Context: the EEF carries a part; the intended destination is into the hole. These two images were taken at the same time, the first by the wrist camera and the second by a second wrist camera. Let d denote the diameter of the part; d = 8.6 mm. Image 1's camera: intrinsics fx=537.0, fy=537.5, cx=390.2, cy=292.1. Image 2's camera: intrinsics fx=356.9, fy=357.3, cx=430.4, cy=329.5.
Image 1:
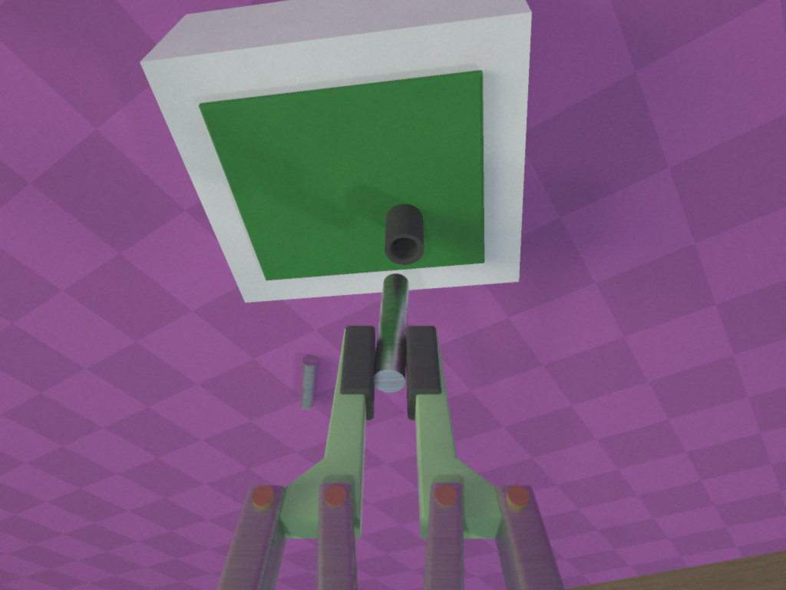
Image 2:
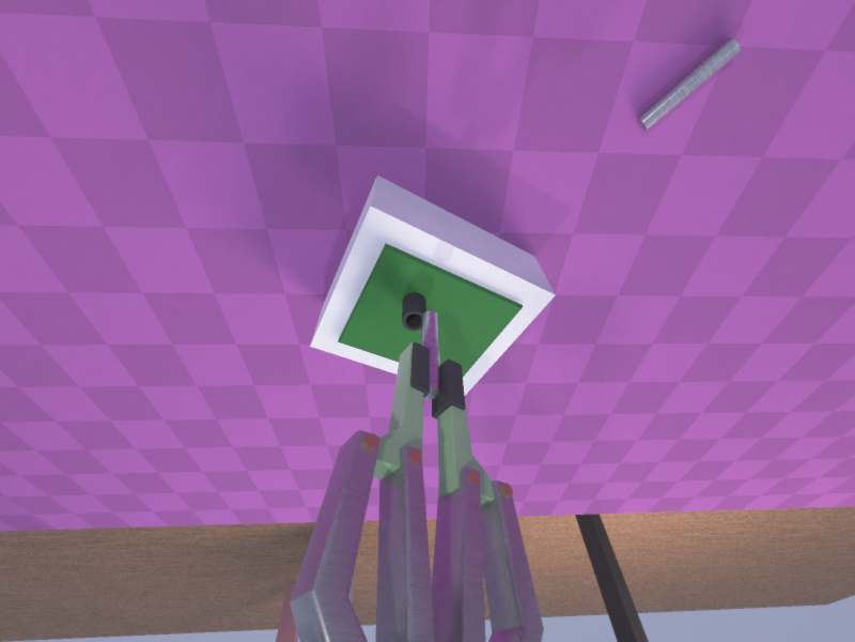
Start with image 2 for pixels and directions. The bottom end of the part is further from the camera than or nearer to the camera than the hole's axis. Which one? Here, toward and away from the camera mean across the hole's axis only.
Nearer
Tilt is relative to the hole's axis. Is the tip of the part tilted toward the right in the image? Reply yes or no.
yes
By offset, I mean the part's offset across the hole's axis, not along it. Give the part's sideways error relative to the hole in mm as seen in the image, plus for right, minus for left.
+7.9 mm
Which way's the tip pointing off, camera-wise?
Toward the camera.
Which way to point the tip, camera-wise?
Away from the camera.
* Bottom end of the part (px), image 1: [396, 284]
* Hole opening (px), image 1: [404, 249]
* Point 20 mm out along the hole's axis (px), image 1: [403, 292]
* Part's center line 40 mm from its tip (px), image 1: [389, 371]
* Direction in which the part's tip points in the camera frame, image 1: [0.05, -0.60, 0.80]
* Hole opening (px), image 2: [414, 321]
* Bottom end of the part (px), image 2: [430, 317]
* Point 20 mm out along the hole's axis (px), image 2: [414, 348]
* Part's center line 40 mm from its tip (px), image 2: [429, 385]
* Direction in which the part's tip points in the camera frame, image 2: [0.00, -0.73, 0.69]
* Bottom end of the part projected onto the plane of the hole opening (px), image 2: [429, 310]
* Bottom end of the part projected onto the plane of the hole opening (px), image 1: [396, 273]
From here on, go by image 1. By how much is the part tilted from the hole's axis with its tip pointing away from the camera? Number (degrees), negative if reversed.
+6
